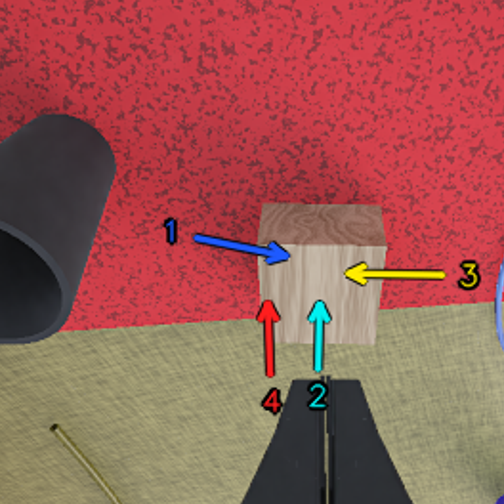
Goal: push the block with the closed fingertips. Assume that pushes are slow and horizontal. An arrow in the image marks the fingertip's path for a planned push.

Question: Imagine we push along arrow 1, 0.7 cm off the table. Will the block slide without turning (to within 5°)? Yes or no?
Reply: Yes

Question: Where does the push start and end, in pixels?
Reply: From (196, 238) to (285, 255)
